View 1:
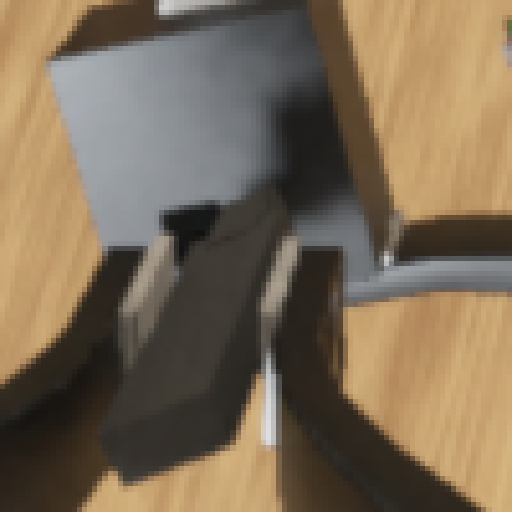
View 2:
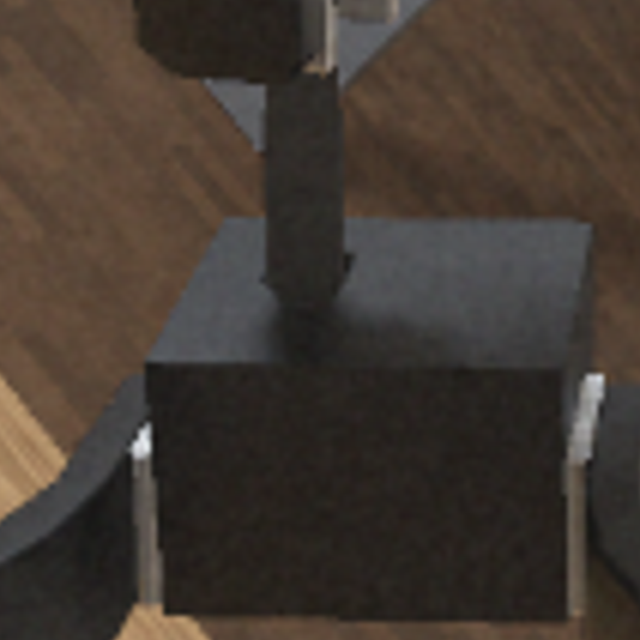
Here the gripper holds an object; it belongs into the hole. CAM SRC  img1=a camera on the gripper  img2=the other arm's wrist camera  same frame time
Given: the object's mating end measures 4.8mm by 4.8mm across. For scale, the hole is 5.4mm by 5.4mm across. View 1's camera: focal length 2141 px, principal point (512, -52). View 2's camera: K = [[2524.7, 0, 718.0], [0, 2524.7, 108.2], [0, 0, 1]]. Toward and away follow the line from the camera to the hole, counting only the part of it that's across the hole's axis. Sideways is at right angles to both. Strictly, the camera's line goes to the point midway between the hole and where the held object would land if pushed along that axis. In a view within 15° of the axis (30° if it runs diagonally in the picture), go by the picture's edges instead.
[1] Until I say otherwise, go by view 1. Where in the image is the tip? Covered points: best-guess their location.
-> (263, 212)

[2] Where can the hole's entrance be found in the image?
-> (197, 235)

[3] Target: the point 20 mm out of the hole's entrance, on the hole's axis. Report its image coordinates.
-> (154, 333)

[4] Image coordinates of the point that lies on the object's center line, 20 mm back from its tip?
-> (225, 300)

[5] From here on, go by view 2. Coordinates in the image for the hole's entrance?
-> (308, 267)

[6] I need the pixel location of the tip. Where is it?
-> (306, 296)

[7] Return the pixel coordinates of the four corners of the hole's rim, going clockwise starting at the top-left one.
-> (275, 249), (357, 251), (343, 284), (258, 283)

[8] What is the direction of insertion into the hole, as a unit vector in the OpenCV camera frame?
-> [0.00, 0.94, 0.34]

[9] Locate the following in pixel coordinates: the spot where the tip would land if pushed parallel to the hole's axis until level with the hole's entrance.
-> (307, 307)

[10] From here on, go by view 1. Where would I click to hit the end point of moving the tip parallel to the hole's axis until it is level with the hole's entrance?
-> (264, 209)

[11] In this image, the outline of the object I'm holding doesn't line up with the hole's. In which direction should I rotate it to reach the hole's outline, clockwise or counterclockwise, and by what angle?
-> Clockwise, 10°.

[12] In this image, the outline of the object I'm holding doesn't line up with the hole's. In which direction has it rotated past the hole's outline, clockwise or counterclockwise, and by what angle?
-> Counterclockwise, 10°.

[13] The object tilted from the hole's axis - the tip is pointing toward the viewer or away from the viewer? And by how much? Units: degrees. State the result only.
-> 2° away

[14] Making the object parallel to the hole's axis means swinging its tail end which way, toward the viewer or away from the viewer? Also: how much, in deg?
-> 2° away

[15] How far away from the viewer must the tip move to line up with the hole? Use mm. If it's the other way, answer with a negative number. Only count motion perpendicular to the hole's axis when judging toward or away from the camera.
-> 4

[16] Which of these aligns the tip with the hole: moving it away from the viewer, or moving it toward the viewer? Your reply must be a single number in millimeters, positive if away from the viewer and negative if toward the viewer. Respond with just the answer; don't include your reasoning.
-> 4

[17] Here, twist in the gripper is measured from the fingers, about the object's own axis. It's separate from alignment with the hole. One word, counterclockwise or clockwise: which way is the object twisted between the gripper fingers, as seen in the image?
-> counterclockwise

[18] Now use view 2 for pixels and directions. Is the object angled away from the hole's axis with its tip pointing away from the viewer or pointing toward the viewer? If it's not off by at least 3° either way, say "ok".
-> ok
